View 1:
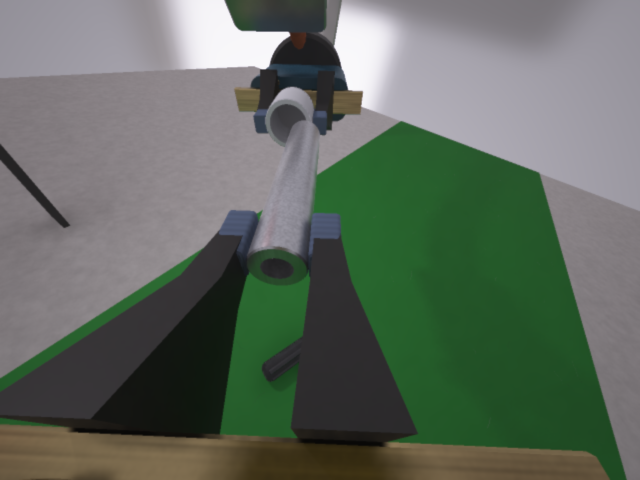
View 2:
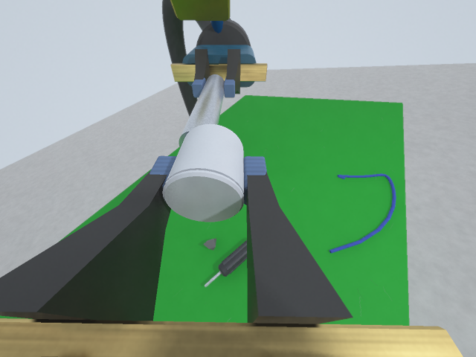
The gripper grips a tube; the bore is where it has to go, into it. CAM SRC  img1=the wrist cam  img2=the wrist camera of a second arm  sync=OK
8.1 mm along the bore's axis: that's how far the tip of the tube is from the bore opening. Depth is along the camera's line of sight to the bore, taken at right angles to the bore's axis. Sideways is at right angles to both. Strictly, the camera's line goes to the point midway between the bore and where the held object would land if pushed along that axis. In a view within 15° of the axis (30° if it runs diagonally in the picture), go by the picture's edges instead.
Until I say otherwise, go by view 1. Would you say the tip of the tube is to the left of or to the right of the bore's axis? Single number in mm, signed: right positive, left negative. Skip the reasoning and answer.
10.3
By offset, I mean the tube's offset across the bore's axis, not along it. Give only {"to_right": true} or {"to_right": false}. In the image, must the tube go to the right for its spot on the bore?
{"to_right": false}
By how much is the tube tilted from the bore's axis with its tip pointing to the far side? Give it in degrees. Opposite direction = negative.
0.0
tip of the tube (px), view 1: (305, 136)
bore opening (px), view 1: (288, 125)
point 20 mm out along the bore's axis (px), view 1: (283, 139)
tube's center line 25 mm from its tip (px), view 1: (300, 156)
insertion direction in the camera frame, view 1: [0.03, -0.71, 0.70]
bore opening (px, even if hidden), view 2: (213, 151)
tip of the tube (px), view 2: (196, 146)
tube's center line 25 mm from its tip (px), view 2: (204, 121)
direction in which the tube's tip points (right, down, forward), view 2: [-0.01, 0.72, -0.69]
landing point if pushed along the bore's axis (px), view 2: (192, 156)
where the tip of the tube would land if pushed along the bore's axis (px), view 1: (306, 131)
